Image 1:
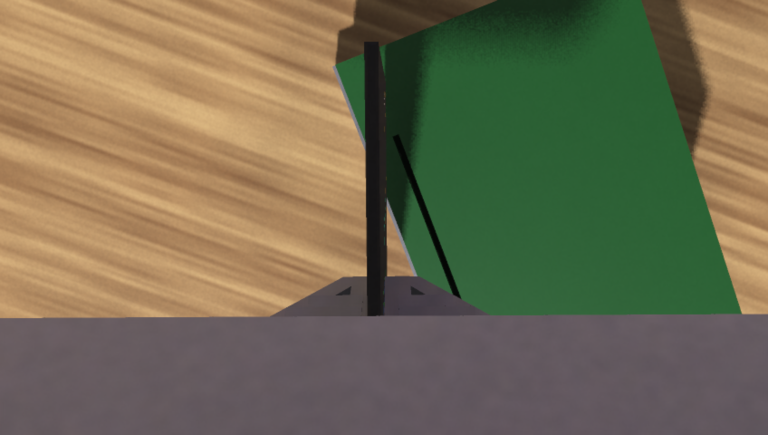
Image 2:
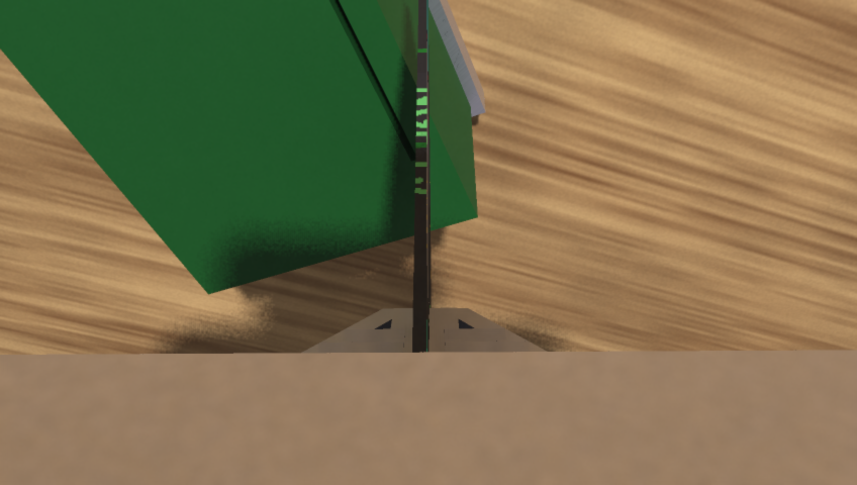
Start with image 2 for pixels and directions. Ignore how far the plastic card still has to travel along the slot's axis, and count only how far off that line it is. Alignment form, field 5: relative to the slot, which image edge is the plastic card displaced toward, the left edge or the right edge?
Right edge
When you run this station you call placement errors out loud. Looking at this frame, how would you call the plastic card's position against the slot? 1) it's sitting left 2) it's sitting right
2
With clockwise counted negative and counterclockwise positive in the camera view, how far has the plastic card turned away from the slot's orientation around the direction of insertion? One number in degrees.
-21°
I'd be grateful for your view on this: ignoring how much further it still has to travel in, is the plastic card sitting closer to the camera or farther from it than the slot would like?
farther
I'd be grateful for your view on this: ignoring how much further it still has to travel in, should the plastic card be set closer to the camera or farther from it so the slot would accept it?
closer
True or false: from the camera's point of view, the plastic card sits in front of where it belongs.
False
